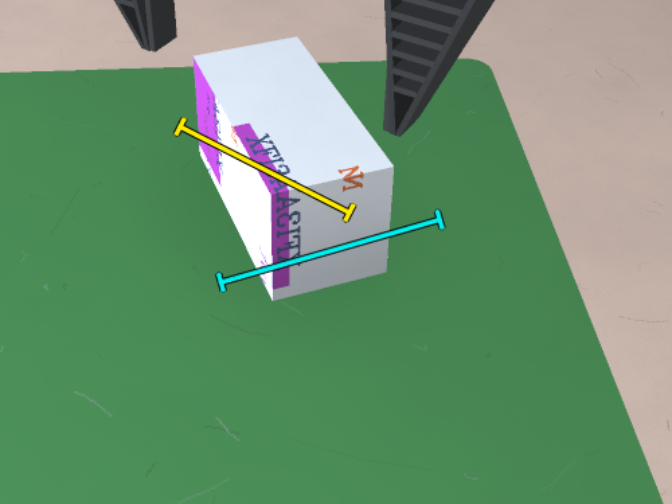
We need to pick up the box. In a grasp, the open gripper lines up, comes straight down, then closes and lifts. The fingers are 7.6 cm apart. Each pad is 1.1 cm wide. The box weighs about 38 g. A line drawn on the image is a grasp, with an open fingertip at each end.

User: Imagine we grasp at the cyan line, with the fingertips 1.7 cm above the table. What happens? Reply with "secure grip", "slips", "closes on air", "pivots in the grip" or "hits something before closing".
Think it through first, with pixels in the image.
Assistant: Open fingertips: (221, 282) and (439, 219)
Way in: clear.
The fingers overlap it by 2.6 cm from their tips.
Width at the pads: 3.9 cm
Once gripped, the pads press on it head-on.
Weight: about 38 g
Center of mass: (285, 159), 4.2 cm horizontally from the middle of where it's gripped
The pads can hold that.
Answer: secure grip
